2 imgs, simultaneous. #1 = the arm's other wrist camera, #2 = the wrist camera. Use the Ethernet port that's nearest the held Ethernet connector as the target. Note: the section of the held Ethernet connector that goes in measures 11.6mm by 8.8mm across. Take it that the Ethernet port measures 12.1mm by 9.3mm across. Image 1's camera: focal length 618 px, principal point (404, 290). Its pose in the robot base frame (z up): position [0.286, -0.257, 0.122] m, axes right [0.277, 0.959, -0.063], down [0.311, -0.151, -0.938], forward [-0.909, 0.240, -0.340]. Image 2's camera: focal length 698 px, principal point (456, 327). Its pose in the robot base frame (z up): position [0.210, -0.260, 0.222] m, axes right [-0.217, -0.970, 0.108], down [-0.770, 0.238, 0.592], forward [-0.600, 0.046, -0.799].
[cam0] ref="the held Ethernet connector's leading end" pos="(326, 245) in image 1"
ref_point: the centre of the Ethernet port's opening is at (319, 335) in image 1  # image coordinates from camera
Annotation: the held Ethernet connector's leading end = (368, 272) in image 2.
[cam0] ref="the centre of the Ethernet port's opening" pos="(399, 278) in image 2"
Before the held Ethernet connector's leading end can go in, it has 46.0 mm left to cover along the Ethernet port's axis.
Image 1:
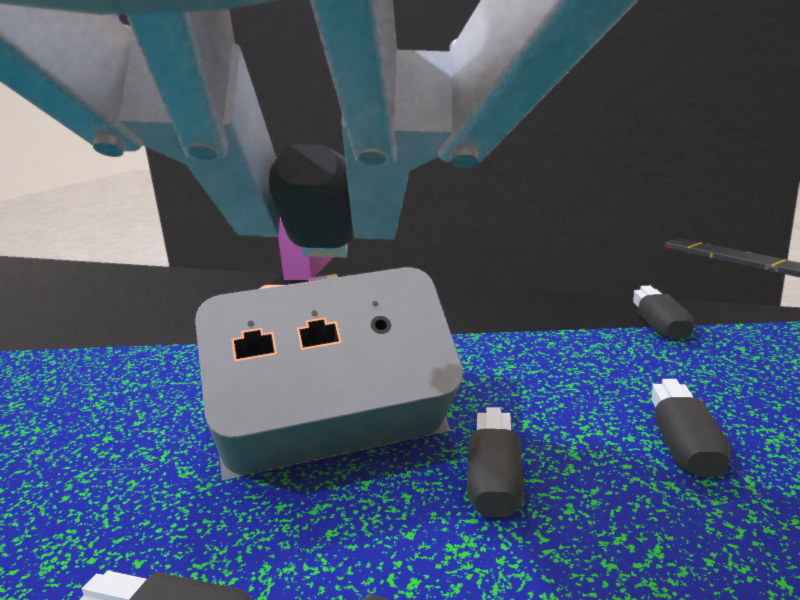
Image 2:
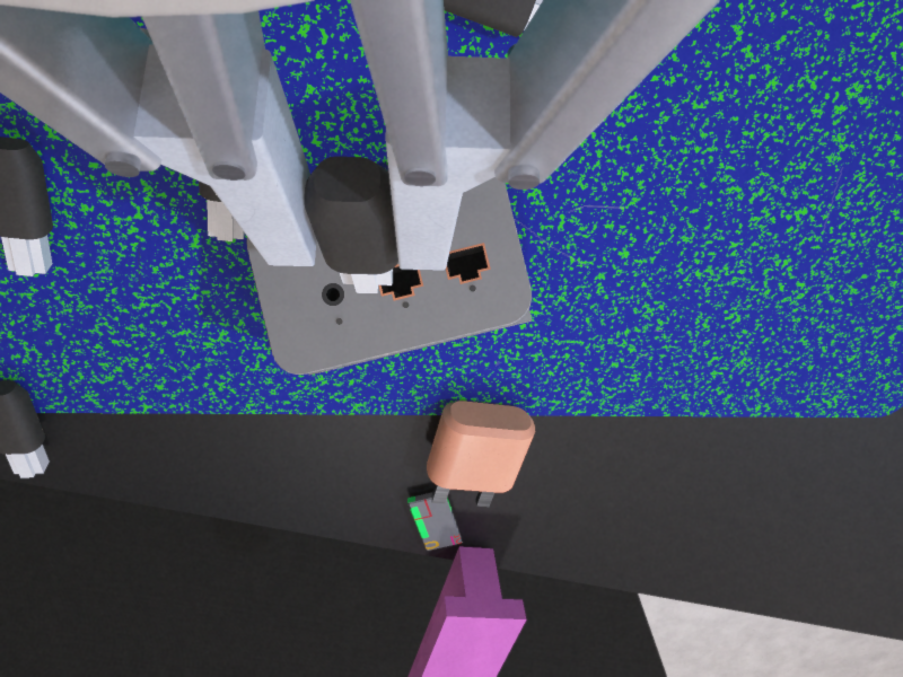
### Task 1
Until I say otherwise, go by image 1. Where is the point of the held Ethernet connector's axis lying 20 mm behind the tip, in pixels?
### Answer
(319, 215)

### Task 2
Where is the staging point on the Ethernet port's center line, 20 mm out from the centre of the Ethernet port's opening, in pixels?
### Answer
(319, 303)

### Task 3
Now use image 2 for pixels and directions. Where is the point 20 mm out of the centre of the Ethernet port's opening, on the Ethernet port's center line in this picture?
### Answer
(389, 272)

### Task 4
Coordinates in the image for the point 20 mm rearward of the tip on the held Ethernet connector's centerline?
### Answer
(360, 237)

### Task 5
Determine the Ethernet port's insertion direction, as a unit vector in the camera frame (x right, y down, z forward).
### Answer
[0.05, 0.01, 1.00]

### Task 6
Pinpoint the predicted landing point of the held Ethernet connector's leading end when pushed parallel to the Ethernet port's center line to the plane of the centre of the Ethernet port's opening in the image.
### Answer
(394, 285)

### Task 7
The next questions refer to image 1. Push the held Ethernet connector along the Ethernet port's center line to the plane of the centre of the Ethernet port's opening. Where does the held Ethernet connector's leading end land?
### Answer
(323, 329)

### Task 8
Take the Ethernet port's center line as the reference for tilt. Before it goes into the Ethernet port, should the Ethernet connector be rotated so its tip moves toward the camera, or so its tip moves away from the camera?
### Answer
It should be rotated so its tip moves toward the camera.

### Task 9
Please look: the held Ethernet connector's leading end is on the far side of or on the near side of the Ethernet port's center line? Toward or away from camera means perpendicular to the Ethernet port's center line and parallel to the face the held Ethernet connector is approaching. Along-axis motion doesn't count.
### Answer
Far side

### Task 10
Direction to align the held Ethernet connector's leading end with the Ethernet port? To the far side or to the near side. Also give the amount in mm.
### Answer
2.4 mm to the near side

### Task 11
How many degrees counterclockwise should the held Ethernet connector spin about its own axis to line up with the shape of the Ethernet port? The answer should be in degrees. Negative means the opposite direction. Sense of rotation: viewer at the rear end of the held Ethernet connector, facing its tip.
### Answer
15

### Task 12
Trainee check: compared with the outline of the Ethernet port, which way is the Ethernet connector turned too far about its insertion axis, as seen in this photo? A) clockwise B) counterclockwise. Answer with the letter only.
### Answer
A

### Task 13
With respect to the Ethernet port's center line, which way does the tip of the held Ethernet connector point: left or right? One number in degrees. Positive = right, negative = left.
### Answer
5

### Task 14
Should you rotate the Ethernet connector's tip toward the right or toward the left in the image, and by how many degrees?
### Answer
Toward the left, 5°

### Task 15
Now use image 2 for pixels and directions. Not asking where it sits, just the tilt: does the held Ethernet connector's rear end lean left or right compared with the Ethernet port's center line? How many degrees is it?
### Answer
5° right

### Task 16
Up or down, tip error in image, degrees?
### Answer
Down 16°

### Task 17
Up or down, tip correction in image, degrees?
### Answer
Up 16°
